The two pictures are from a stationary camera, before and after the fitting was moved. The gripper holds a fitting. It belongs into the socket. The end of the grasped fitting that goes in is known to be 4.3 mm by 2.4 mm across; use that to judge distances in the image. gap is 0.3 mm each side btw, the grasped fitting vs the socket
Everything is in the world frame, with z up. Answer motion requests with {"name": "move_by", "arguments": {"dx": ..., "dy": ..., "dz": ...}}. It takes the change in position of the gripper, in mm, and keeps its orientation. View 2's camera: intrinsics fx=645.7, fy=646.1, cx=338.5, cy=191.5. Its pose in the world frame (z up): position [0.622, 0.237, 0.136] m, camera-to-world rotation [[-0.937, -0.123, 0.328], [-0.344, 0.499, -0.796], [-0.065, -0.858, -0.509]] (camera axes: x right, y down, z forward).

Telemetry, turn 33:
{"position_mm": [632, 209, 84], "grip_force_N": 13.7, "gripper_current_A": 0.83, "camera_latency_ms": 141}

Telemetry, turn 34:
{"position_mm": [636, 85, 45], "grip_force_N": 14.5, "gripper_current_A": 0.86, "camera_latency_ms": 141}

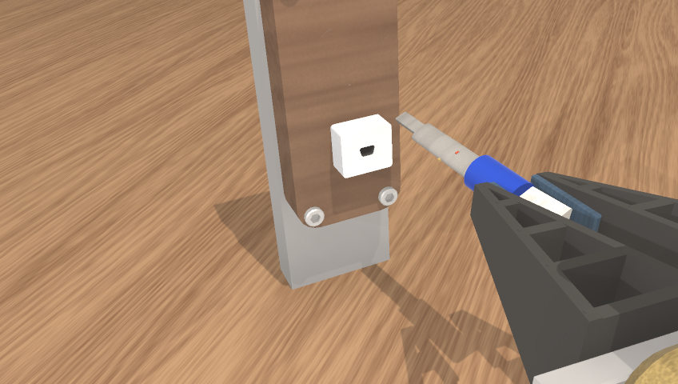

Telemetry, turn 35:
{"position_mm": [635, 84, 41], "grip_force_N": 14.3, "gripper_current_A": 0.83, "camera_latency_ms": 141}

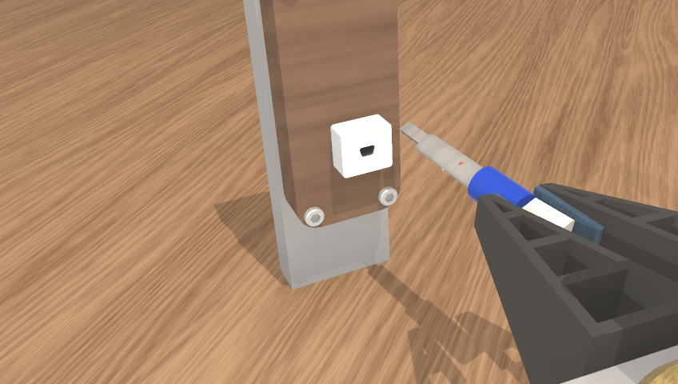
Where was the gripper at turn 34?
[636, 85, 45]
